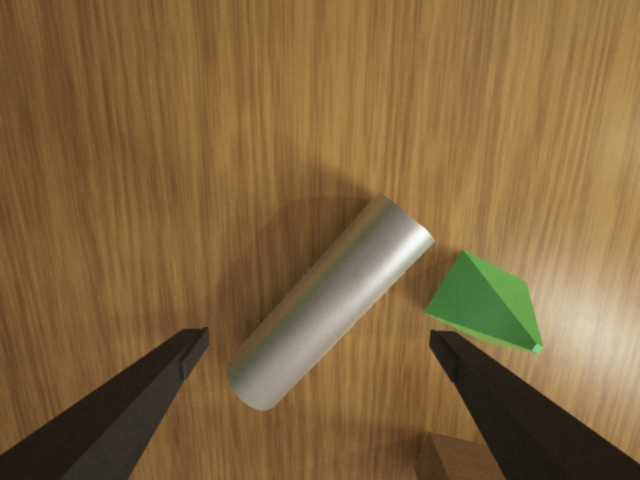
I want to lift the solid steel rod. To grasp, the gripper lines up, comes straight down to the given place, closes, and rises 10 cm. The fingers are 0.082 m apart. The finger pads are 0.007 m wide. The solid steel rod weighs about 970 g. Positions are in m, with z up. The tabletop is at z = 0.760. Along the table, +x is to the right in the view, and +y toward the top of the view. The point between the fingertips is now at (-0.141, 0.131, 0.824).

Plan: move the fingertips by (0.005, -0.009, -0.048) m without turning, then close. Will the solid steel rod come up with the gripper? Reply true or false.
false

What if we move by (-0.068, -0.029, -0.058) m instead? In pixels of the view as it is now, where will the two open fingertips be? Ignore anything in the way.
(132, 327) and (273, 328)

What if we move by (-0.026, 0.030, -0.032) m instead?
(172, 237) and (353, 239)
